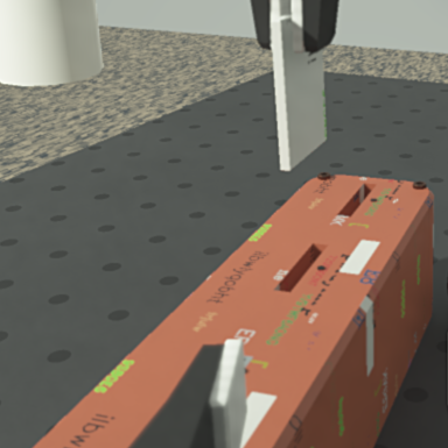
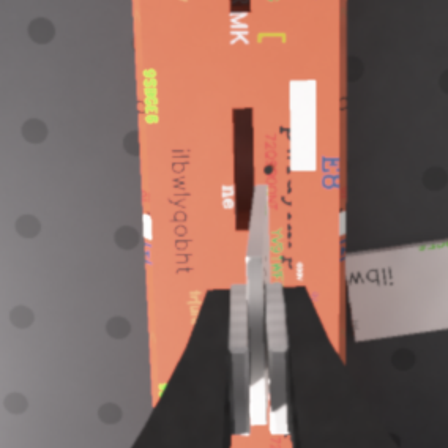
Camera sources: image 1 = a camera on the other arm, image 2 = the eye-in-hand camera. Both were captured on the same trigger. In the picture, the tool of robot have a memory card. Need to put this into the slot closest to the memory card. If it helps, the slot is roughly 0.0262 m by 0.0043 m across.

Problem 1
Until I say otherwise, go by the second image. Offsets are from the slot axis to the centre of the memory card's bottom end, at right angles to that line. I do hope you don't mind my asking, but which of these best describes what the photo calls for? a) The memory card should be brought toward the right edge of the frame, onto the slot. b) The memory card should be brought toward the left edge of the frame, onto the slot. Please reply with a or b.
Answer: b
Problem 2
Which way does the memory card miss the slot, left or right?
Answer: right
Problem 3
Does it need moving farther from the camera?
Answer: No.
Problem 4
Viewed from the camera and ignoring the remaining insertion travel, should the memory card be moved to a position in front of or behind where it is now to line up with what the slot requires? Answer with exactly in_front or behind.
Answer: in_front
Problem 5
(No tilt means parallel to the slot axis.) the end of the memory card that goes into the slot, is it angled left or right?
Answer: right
